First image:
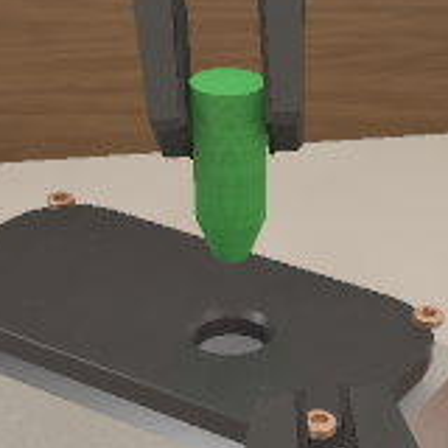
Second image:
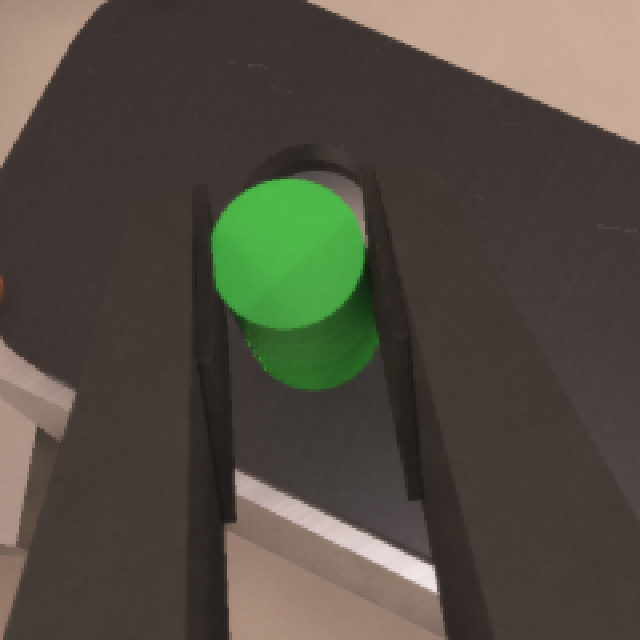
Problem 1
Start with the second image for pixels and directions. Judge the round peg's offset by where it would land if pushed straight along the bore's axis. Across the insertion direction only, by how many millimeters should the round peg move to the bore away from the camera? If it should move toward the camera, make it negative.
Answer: +18.0 mm
